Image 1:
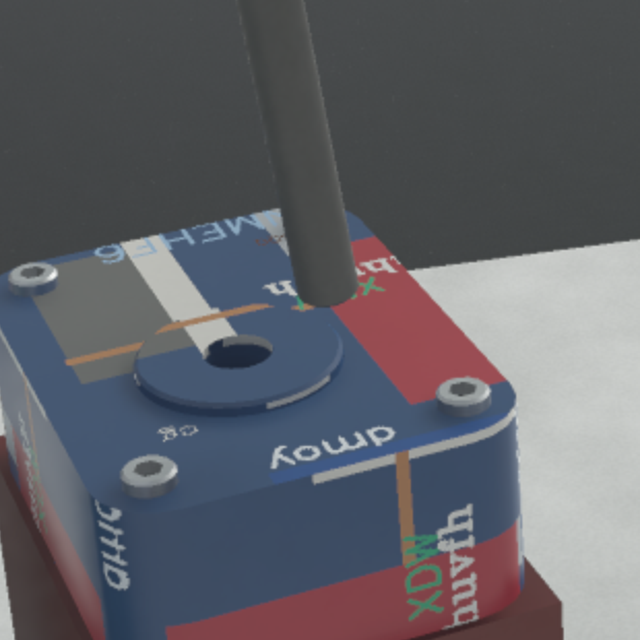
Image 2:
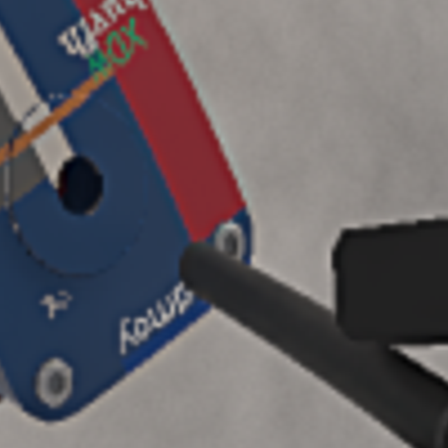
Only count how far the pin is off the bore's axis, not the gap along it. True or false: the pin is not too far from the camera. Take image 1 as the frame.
True
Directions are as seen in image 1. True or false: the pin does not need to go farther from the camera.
False
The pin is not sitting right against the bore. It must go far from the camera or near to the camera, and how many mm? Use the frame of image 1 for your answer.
Far from the camera, by 10.4 mm.
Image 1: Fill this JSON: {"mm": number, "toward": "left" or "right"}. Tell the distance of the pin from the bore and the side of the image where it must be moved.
{"mm": 9.2, "toward": "left"}
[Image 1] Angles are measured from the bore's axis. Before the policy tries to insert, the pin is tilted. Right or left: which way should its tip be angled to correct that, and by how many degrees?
Left, 6 degrees
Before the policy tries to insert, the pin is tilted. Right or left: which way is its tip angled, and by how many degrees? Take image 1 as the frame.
Right, 6 degrees
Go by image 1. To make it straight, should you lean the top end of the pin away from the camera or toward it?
away
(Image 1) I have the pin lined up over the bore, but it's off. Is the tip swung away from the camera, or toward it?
Away from the camera.
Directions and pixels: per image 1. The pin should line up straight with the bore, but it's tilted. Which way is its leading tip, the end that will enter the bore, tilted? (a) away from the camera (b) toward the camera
a
